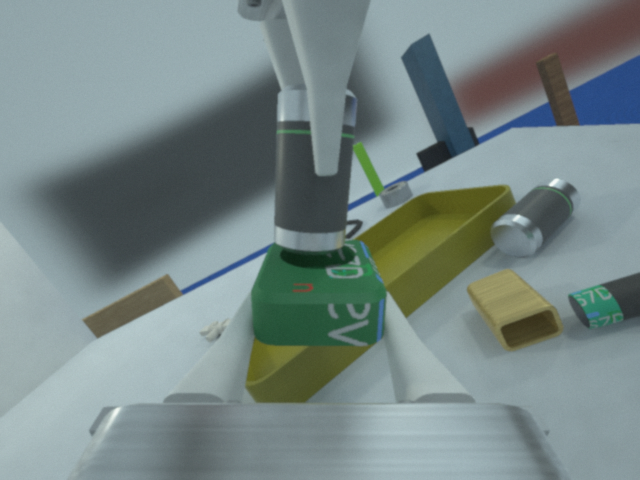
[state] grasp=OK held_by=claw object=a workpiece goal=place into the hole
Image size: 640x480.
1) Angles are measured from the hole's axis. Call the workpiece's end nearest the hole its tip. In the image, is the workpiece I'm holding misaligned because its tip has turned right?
No
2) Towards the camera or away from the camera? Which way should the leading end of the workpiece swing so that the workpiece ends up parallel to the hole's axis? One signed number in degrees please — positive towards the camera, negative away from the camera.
-4
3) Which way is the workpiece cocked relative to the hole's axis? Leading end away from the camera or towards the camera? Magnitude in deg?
Towards, 4 deg
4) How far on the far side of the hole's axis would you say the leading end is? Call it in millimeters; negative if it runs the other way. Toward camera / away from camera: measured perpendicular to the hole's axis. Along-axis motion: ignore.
-1.0
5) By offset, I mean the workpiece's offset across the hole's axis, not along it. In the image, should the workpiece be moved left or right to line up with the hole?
Right
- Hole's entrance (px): (317, 253)
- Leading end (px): (309, 245)
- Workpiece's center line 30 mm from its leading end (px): (314, 161)
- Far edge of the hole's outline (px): (317, 240)
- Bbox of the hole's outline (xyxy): [279, 240, 355, 268]
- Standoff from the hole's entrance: 3.5 mm
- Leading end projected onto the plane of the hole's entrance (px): (309, 254)
